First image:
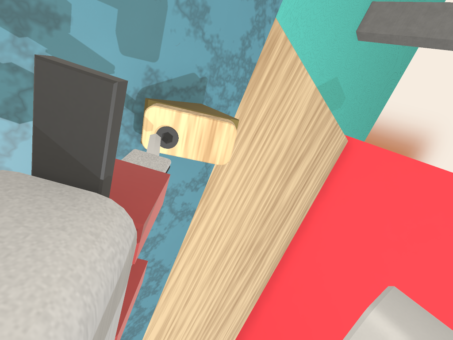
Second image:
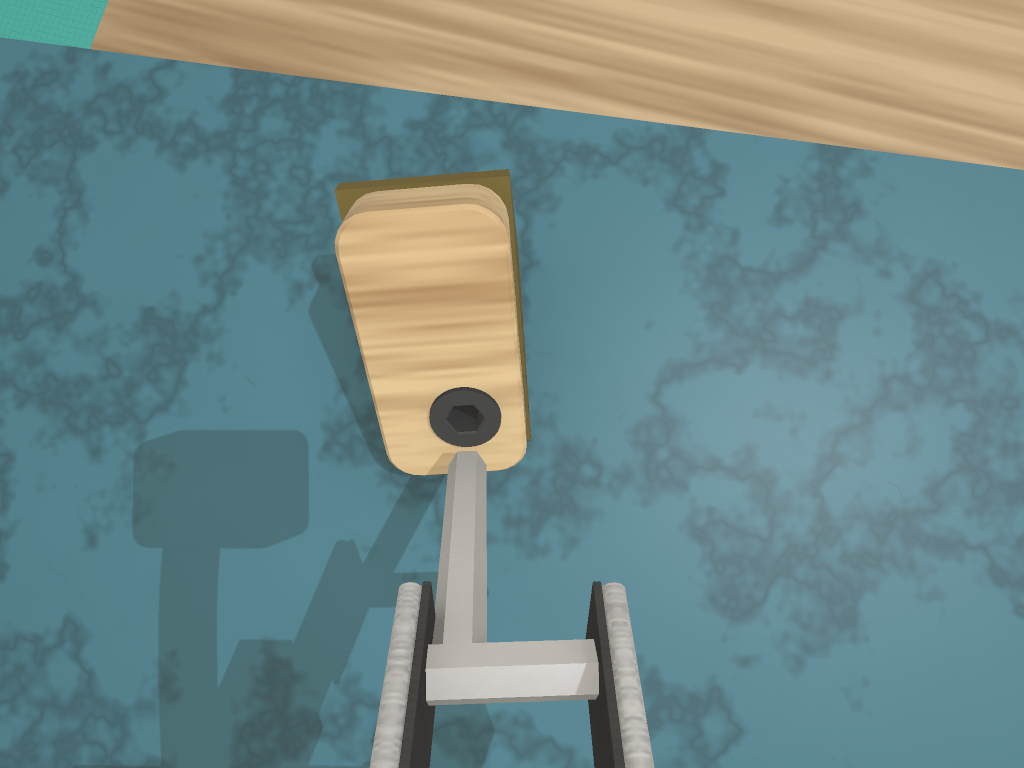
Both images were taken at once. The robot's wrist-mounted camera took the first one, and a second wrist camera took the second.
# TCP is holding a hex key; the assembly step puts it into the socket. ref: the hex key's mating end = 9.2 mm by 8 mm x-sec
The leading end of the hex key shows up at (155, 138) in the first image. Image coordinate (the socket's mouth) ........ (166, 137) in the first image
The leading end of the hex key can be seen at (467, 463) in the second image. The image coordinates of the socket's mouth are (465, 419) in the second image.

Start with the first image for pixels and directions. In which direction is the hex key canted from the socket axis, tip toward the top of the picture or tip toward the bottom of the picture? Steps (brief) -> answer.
Tip at (155, 138)
20 mm back along its center line: (153, 149)
If it were straight, that would be at (148, 146)
The difference has a component of 2.4 px toward the bottom of the picture
At about 1.41 px/mm, that's 2.4 / 1.41 = 1.7 mm
Its tail end leans asin(1.7 / 20) = 5° that way, so its tip points toward the top of the picture
Answer: Up
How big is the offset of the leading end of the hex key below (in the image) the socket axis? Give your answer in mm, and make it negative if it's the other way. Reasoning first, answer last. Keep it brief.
Tip at (155, 138), socket at (166, 137)
Gap along the axis ≈ 8.0 mm
Pushed straight in, it lands at (157, 136)
Its miss has a component of 2.1 px toward the top of the picture
Scale that way ≈ 1.24 px/mm
Offset = 2.1 / 1.24 = 1.7 mm
Answer: -1.7
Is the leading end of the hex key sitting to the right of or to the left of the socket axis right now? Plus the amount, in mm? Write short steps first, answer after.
Tip at (155, 138), socket at (166, 137)
Gap along the axis ≈ 8.0 mm
Pushed straight in, it lands at (157, 136)
Its miss has a component of 9.4 px left
Scale that way ≈ 1.28 px/mm
Offset = 9.4 / 1.28 = 7.3 mm
Answer: Left, 7.3 mm
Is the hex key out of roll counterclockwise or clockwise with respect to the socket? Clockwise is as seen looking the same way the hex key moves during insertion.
Clockwise
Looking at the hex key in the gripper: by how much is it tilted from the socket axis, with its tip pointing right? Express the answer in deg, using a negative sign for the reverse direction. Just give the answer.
-9
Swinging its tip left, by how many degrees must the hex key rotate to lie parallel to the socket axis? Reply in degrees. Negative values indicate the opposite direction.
-9
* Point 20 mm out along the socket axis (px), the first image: (161, 145)
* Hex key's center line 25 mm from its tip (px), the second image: (464, 527)
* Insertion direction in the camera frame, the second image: [-0.01, -0.57, 0.82]
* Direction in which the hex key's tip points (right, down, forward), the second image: [-0.04, -0.42, 0.91]
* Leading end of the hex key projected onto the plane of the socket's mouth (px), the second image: (469, 442)
